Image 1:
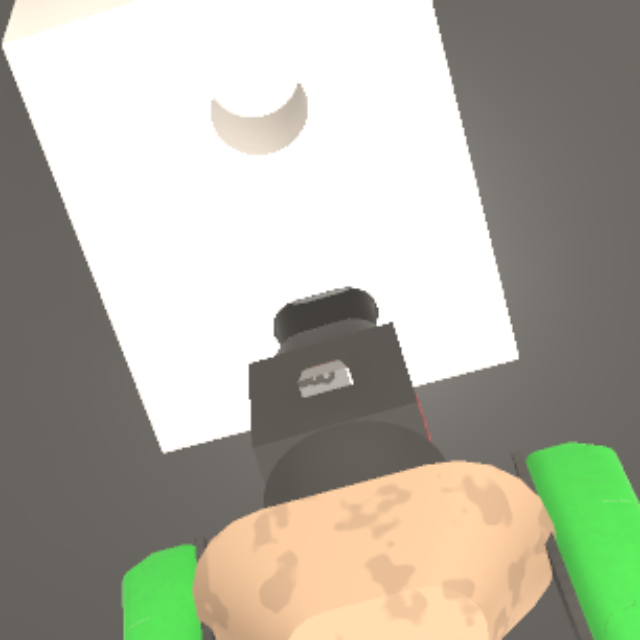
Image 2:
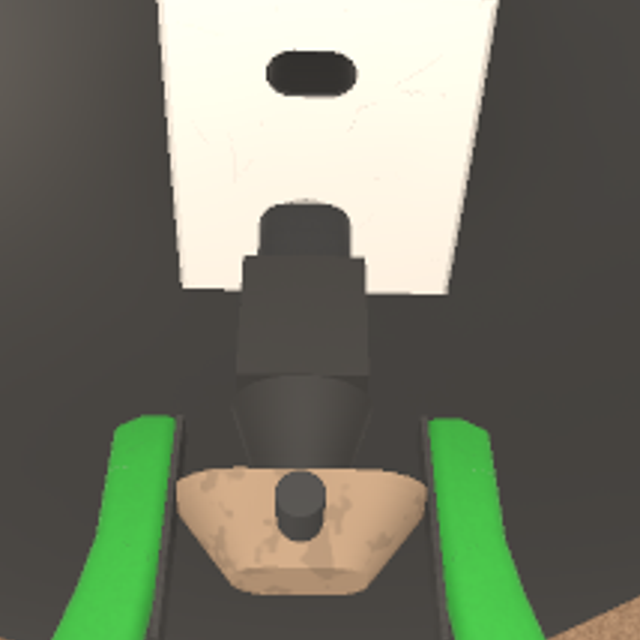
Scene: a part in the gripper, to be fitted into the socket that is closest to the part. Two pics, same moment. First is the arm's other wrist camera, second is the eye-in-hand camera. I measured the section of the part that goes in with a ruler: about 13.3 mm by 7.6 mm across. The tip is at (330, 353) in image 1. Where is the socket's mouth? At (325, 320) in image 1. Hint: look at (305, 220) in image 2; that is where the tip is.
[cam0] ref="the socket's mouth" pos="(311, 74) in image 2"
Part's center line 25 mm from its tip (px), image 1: (350, 459)
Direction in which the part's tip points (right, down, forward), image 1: [0.06, -0.35, 0.93]
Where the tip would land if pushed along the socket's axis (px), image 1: (310, 258)
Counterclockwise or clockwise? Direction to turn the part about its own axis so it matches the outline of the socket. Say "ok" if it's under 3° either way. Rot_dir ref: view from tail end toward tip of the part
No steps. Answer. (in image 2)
ok
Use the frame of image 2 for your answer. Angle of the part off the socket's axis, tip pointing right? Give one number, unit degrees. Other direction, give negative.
0
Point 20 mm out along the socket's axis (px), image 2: (311, 149)
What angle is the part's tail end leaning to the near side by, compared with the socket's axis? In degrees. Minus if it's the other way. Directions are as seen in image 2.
-7
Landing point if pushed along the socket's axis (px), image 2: (306, 124)
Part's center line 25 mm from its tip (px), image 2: (302, 363)
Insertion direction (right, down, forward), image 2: [0.01, -0.78, 0.63]
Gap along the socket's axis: 24.2 mm
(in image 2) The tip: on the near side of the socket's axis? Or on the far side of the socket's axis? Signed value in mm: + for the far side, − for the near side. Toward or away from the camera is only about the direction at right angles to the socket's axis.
9.9
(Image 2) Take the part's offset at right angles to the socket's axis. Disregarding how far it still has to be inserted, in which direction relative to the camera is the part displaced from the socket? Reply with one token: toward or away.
away
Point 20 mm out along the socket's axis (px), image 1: (342, 402)
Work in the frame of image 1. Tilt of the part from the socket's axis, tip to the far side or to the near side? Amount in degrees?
Far side, 7°
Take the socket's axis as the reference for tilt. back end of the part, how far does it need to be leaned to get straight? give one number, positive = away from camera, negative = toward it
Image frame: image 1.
+7°
